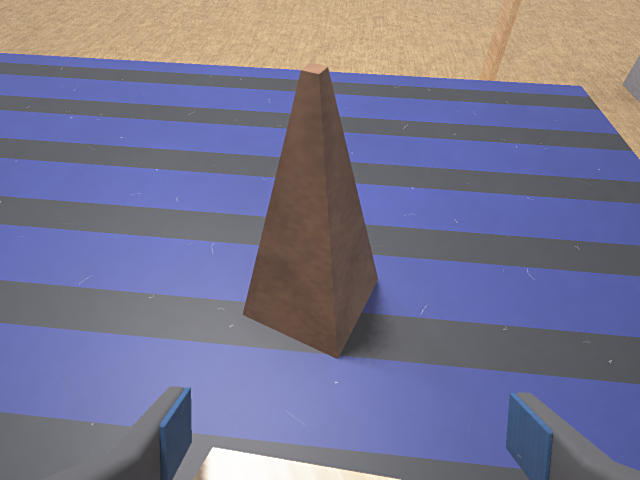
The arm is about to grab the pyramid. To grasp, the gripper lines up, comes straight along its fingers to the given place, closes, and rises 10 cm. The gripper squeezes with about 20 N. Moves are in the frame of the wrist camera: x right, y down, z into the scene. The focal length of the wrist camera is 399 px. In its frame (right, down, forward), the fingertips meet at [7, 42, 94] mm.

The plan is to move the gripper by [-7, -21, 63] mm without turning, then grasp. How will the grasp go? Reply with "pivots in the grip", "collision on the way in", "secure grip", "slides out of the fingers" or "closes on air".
slides out of the fingers
